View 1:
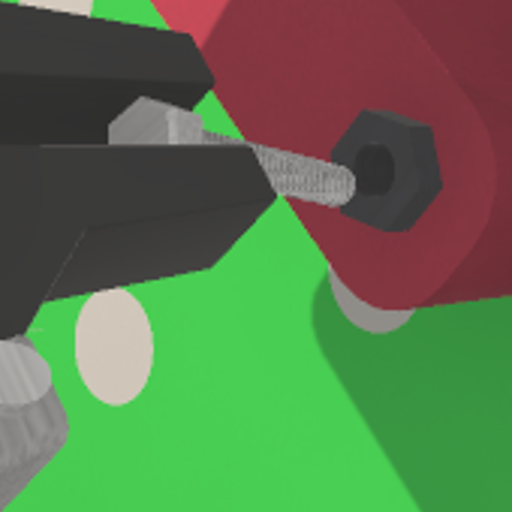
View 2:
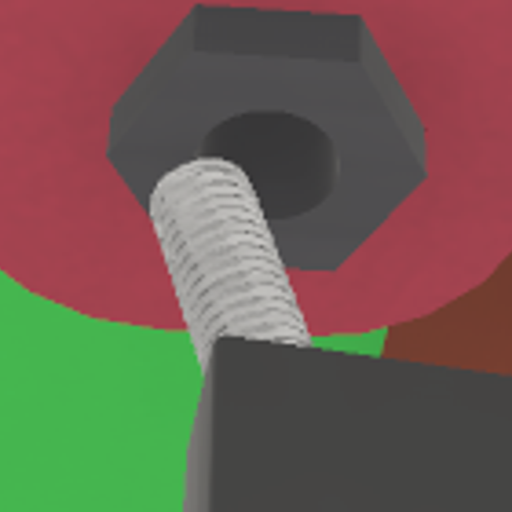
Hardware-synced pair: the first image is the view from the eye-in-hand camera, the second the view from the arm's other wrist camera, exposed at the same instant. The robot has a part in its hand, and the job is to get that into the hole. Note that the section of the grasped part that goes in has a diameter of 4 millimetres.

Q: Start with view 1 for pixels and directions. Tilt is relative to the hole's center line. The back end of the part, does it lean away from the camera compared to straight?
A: No
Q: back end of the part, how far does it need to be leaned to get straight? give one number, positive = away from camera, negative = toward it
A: +11.9°
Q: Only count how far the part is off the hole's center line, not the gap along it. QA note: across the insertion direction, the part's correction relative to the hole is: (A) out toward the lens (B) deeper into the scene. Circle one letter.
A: A
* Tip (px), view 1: [338, 186]
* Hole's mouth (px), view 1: [373, 170]
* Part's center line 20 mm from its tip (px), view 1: [170, 145]
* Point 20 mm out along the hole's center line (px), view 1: [172, 173]
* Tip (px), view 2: [199, 195]
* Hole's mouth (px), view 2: [267, 166]
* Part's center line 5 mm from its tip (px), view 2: [232, 287]
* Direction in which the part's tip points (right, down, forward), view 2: [-0.28, -0.66, 0.69]
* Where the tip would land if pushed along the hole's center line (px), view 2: [202, 156]
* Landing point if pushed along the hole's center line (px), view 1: [358, 186]
